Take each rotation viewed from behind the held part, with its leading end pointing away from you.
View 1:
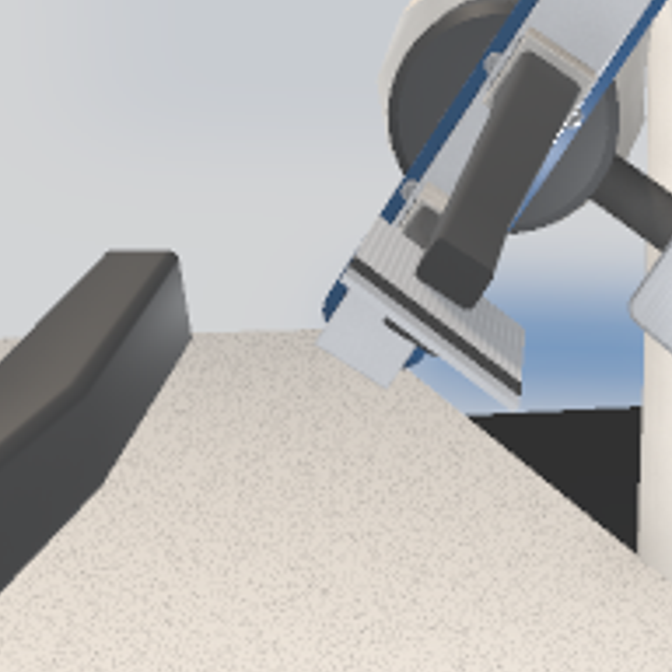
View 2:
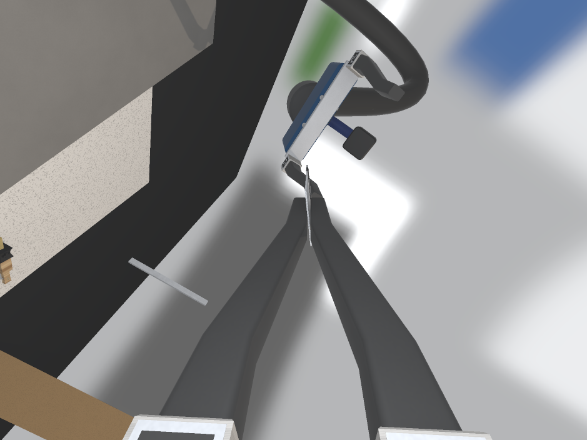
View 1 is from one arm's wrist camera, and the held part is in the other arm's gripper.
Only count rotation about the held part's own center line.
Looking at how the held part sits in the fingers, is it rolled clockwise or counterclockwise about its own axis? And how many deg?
counterclockwise, 5°
